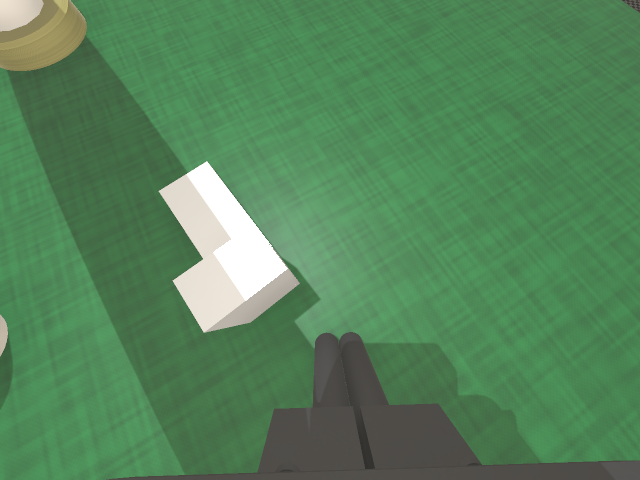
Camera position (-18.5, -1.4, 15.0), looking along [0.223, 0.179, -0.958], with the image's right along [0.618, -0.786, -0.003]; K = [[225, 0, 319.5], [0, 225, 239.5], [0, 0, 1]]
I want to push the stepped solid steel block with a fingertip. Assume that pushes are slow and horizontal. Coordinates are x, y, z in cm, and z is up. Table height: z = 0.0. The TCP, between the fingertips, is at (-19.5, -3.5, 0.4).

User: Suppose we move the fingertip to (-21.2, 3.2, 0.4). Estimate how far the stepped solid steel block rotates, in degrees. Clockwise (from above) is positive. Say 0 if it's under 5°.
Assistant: 28

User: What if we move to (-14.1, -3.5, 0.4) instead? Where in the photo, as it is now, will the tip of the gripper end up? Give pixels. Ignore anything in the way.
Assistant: (388, 272)
